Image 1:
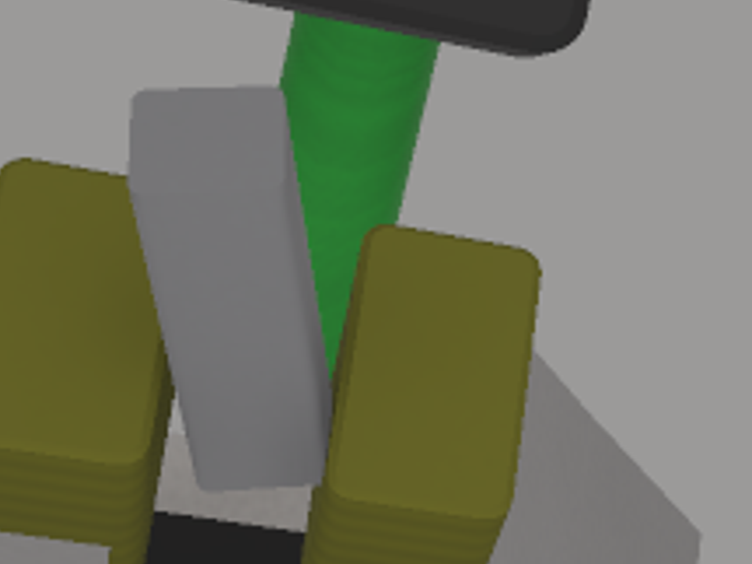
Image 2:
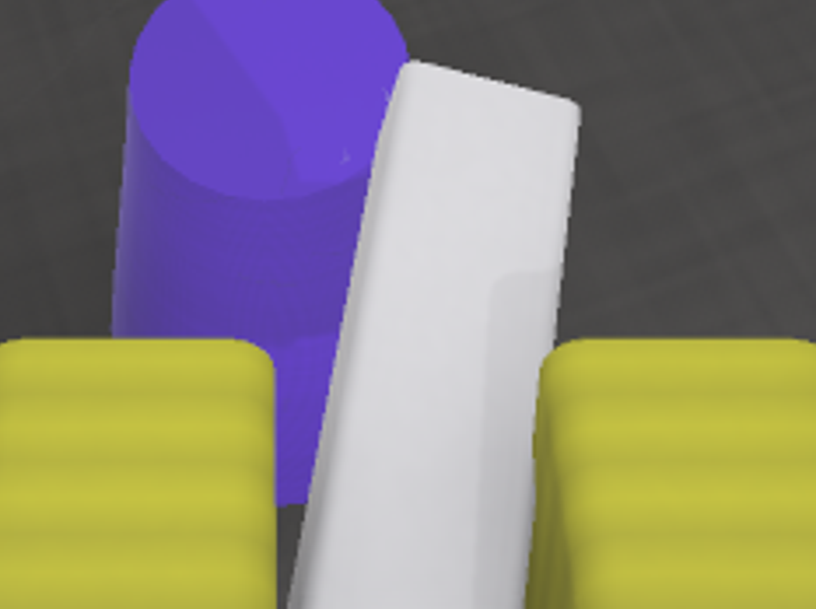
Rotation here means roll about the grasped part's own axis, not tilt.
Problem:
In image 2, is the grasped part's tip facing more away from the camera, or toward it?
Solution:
away

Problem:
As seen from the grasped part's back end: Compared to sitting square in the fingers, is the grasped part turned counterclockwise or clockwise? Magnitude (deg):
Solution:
7 degrees clockwise

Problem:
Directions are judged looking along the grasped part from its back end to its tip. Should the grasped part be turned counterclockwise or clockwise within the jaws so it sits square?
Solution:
counterclockwise
